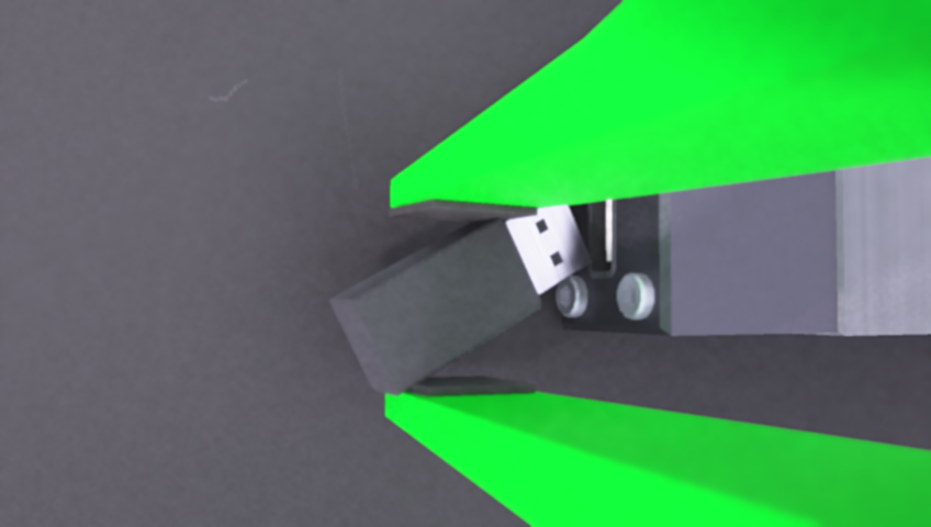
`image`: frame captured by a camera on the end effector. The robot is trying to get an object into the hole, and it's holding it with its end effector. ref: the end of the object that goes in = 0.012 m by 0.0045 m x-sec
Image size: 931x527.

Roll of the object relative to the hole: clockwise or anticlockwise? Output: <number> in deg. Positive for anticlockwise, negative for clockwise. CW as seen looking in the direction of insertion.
0
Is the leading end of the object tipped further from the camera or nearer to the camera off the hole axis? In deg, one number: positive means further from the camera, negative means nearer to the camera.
3
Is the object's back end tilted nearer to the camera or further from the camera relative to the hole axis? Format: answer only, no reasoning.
Nearer
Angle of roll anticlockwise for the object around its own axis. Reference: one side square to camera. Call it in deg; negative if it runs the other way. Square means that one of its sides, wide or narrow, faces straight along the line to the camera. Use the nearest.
-12
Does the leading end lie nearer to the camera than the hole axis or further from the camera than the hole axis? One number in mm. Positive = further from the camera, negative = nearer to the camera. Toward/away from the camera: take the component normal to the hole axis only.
0
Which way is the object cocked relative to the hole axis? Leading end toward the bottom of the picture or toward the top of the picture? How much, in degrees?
28° up
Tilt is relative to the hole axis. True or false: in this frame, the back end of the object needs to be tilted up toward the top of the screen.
True
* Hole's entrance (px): (601, 229)
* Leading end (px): (569, 226)
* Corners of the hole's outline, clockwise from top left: (591, 190), (611, 186), (611, 270), (591, 271)
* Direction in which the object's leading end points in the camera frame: [0.79, -0.45, 0.42]
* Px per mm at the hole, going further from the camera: 3.8
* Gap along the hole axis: 6 mm
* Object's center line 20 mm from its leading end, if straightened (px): (449, 221)
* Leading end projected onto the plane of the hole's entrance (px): (601, 228)
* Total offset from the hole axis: 0 mm
